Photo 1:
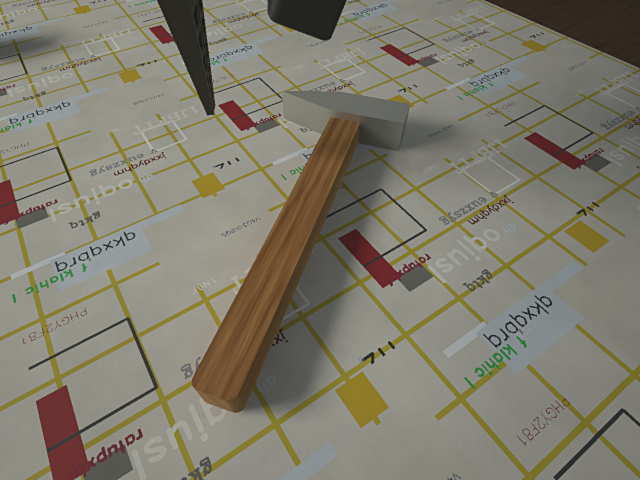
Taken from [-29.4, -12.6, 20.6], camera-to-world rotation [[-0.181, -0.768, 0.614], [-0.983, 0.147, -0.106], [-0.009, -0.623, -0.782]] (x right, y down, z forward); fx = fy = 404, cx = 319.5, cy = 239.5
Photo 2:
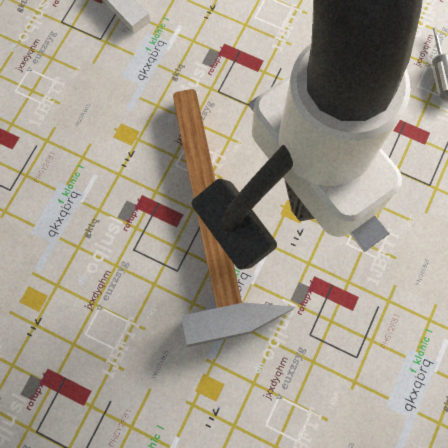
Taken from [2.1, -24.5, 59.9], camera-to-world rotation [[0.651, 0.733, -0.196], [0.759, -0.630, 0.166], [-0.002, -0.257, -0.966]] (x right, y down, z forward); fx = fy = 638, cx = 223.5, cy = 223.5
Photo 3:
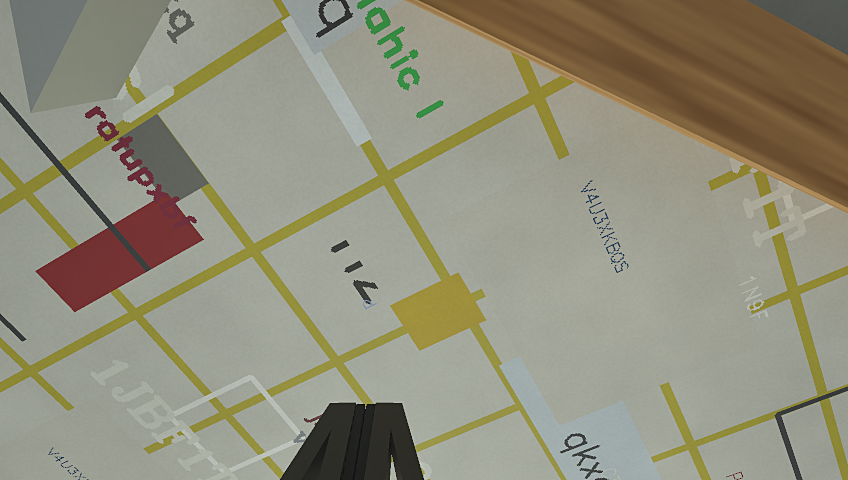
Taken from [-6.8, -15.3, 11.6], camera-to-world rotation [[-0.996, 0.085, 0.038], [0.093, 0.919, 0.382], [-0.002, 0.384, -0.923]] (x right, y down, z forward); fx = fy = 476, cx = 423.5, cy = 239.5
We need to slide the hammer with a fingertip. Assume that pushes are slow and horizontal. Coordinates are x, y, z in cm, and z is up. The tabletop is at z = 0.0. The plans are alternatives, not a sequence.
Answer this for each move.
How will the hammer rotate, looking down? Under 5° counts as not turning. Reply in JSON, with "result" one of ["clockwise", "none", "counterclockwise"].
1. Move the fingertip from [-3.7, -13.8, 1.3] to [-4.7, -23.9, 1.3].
{"result": "counterclockwise"}
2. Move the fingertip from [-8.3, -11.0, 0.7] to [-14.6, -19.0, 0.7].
{"result": "counterclockwise"}
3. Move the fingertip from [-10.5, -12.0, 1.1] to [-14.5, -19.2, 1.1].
{"result": "counterclockwise"}
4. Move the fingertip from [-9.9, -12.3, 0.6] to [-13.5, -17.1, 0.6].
{"result": "counterclockwise"}
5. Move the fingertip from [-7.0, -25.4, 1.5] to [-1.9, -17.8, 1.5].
{"result": "counterclockwise"}
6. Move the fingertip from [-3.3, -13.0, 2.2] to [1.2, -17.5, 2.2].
{"result": "clockwise"}
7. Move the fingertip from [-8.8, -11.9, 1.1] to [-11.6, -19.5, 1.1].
{"result": "counterclockwise"}
